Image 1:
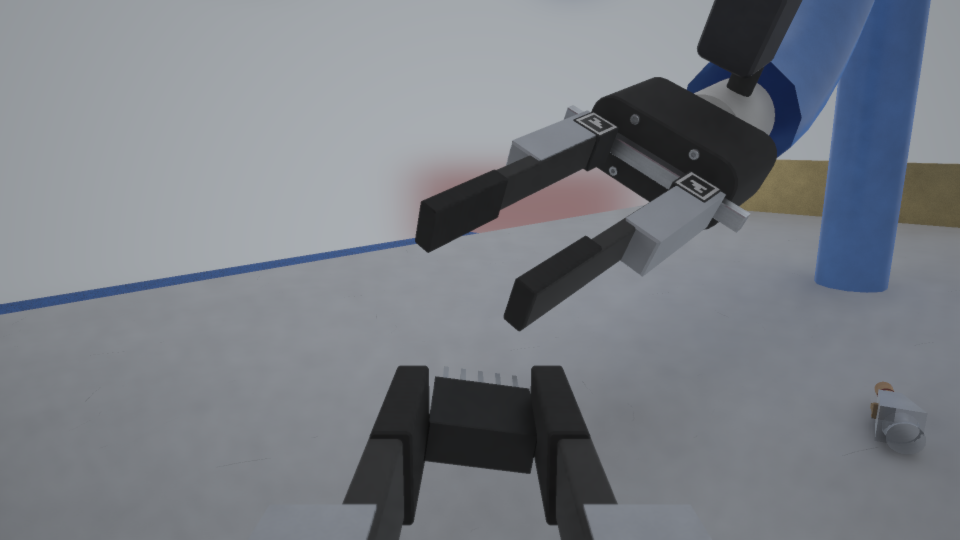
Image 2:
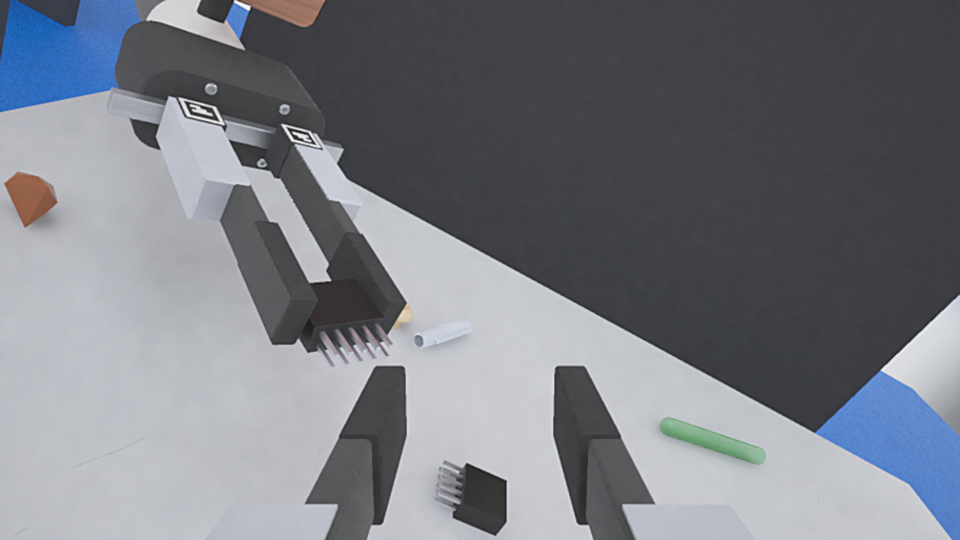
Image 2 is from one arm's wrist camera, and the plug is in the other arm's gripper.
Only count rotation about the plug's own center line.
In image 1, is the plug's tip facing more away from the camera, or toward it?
Away

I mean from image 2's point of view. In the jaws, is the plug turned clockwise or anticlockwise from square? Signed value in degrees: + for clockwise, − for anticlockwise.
-9

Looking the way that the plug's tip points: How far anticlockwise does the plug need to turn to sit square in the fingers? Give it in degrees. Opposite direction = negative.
9
